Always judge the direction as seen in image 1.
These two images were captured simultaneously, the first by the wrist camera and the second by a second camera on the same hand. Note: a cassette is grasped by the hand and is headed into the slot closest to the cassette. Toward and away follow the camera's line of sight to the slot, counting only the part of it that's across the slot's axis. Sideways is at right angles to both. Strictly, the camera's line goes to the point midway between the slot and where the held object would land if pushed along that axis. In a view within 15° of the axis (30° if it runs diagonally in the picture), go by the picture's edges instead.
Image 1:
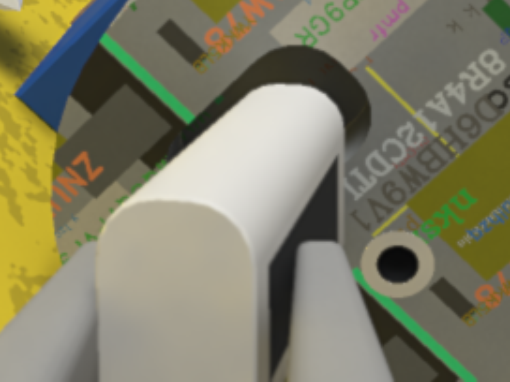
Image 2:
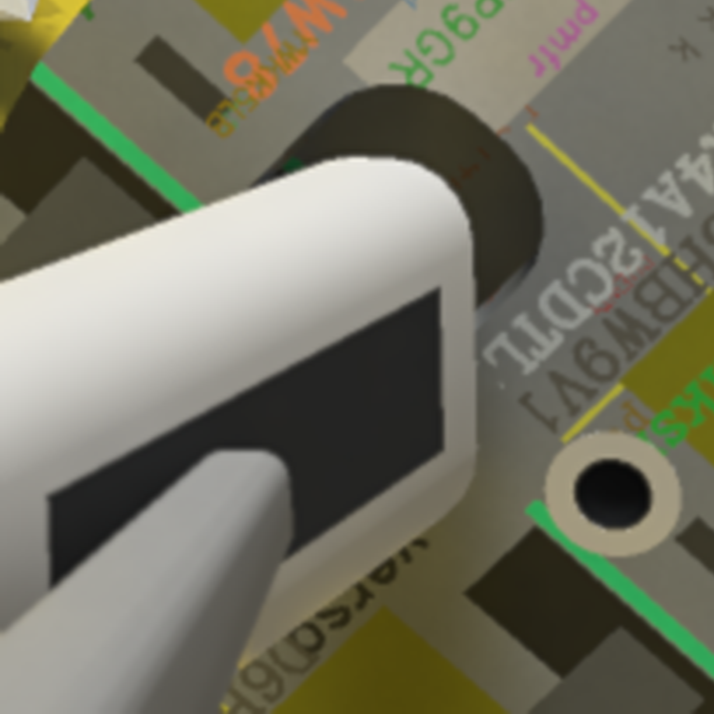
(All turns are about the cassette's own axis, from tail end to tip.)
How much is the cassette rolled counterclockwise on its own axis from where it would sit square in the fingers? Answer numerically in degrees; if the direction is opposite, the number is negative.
0

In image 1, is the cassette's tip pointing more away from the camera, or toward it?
away

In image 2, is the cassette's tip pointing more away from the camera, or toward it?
away

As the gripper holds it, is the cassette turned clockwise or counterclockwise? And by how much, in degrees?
0°
